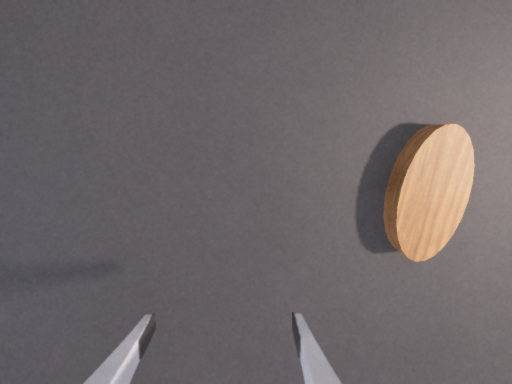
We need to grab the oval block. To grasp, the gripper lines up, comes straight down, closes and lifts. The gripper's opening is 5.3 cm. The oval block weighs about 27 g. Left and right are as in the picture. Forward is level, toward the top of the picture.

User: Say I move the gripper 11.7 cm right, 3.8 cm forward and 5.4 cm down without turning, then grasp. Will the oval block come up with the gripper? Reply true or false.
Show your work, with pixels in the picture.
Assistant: Open fingertips: (398, 196) and (496, 196)
Their height above the table: 2.5 cm
Way in: clear.
Between the pads: nothing. They close 0.6 cm short of it.
Answer: false

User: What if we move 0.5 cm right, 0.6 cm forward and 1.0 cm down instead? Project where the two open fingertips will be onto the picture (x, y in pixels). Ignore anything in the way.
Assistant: (174, 295) and (301, 294)

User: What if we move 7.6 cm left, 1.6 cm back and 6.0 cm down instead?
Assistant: (53, 288) and (146, 288)

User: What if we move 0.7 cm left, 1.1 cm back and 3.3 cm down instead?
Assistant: (160, 303) and (268, 303)

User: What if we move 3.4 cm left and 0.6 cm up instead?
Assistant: (58, 331) and (203, 330)

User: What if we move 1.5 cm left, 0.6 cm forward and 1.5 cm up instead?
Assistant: (97, 329) and (253, 328)

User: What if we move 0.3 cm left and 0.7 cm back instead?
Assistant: (149, 336) and (284, 335)

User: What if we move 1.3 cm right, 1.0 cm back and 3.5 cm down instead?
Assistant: (203, 300) and (309, 299)
